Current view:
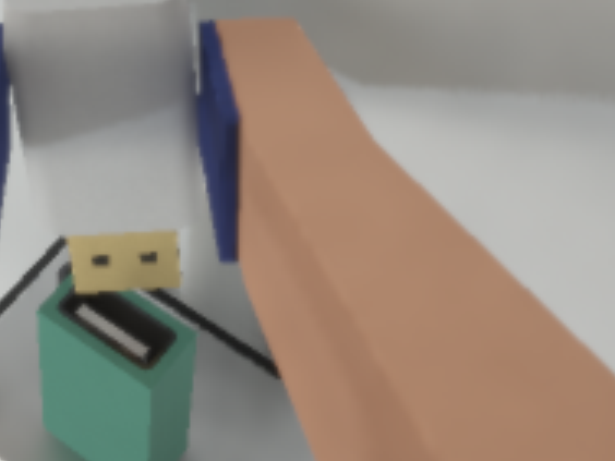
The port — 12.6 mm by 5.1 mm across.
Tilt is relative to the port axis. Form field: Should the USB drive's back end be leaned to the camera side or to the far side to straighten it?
The back end should be leaned 4° to the camera side.

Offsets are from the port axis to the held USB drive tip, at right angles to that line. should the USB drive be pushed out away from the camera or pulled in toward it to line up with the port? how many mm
pulled in toward the camera, 1.5 mm

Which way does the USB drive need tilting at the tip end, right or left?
Left

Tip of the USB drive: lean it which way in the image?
Left

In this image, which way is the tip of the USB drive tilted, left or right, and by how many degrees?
Right, 5 degrees

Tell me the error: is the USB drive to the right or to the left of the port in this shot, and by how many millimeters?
To the right, 1.3 millimeters

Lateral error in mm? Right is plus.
1.3 mm

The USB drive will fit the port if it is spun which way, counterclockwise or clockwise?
clockwise

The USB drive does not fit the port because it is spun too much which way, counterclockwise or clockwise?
counterclockwise

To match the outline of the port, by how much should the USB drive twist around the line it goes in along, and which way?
Clockwise, 38°.
